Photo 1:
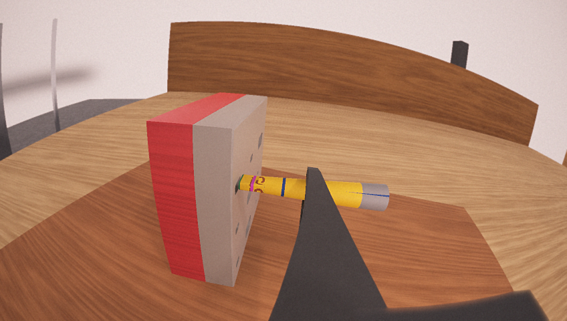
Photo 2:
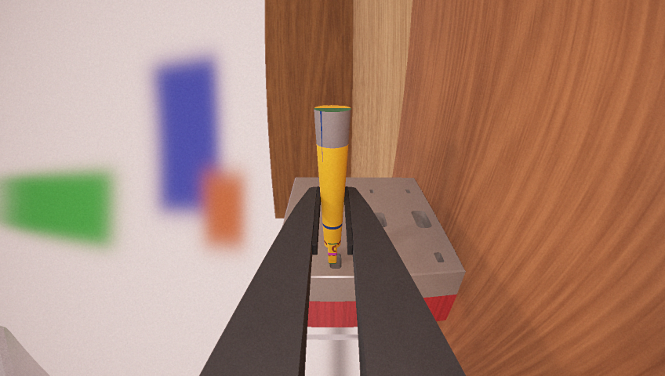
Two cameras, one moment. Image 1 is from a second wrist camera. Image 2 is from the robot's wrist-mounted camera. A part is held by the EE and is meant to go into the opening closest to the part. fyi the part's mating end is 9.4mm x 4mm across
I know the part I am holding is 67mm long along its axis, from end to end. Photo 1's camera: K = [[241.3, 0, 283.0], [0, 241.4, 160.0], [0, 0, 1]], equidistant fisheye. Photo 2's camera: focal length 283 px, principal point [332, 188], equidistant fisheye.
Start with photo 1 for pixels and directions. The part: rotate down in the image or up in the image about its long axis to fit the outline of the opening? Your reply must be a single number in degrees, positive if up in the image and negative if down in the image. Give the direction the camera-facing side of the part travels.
0
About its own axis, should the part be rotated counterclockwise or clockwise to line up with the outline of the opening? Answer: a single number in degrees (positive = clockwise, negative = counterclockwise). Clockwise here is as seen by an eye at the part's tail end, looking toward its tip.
0
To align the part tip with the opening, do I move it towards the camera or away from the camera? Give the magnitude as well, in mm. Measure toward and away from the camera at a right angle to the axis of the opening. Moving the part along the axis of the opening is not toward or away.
0 mm
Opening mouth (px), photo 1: [237, 185]
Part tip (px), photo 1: [240, 181]
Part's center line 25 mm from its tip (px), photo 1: [295, 188]
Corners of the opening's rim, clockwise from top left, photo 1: [240, 175], [240, 185], [234, 196], [235, 185]
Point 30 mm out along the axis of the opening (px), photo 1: [303, 193]
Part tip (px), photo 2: [332, 257]
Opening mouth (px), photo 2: [335, 260]
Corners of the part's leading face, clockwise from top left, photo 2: [328, 251], [336, 251], [336, 263], [328, 263]
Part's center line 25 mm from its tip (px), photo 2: [332, 211]
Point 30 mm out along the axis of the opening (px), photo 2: [336, 204]
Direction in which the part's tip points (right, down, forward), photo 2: [0.00, 0.89, 0.46]
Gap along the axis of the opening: 1 mm
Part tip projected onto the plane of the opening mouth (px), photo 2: [332, 259]
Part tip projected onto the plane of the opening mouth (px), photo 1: [238, 181]
